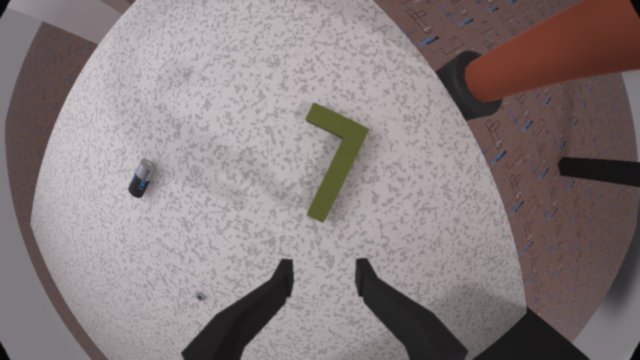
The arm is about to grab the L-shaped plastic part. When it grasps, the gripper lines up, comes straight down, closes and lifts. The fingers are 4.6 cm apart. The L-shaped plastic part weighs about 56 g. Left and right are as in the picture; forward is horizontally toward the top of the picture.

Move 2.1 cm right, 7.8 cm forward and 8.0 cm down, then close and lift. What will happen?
It's held firmly, and lifts cleanly.

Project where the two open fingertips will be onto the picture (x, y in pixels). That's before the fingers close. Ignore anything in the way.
(322, 162) and (367, 162)

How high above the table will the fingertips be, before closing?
1.8 cm
